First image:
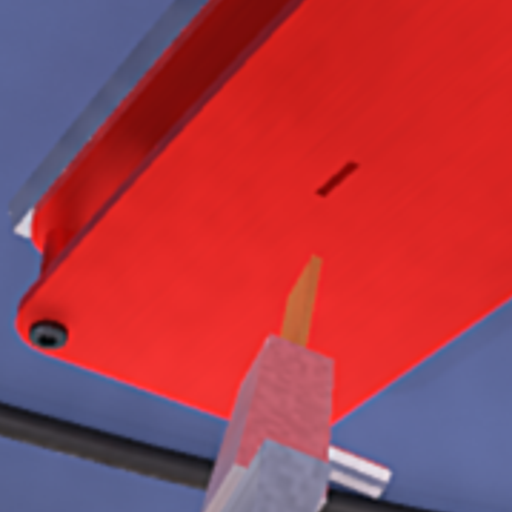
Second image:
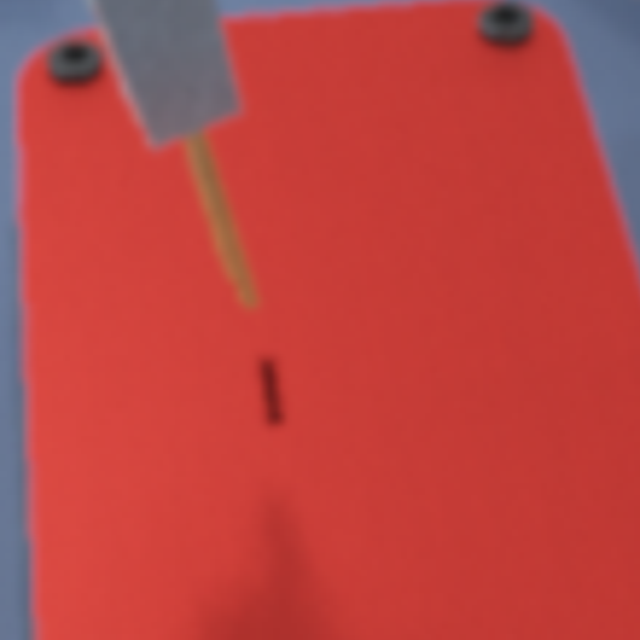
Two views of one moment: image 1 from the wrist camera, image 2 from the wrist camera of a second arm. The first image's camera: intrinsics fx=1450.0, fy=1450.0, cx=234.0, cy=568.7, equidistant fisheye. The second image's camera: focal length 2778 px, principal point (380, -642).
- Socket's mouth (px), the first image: (337, 179)
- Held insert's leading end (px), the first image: (305, 277)
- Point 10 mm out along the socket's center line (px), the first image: (336, 244)
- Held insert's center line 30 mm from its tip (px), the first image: (269, 460)
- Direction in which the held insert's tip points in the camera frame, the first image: [0.15, -0.75, 0.64]
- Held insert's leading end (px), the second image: (241, 284)
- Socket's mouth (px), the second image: (271, 391)
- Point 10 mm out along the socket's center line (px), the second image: (269, 297)
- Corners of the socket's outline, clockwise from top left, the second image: (257, 358), (275, 356), (285, 425), (266, 427)
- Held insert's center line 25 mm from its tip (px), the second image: (154, 12)
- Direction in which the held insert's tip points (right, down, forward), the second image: [0.25, 0.92, 0.30]
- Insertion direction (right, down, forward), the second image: [0.00, 0.90, 0.43]
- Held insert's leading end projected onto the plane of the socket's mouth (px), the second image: (244, 420)
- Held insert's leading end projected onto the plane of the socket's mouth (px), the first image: (307, 183)
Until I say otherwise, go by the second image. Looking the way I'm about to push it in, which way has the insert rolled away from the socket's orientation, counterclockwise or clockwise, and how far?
Counterclockwise, 12°.
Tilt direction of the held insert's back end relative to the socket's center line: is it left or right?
Left
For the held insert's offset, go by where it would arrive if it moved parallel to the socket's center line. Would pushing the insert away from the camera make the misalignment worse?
No
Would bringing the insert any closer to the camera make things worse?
Yes
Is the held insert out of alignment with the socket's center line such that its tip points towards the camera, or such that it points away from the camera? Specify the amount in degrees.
Towards, 8°
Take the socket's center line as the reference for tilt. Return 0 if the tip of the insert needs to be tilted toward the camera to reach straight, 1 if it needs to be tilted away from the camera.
1
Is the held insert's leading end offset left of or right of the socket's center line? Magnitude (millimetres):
Left, 2.2 mm
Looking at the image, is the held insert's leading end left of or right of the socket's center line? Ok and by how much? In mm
Left, 2.2 mm
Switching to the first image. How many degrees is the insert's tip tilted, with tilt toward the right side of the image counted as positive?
6°
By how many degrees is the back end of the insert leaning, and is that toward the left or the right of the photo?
6°, toward the left.
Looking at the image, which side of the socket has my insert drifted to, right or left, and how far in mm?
Left, 3.6 mm
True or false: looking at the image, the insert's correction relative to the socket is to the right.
True
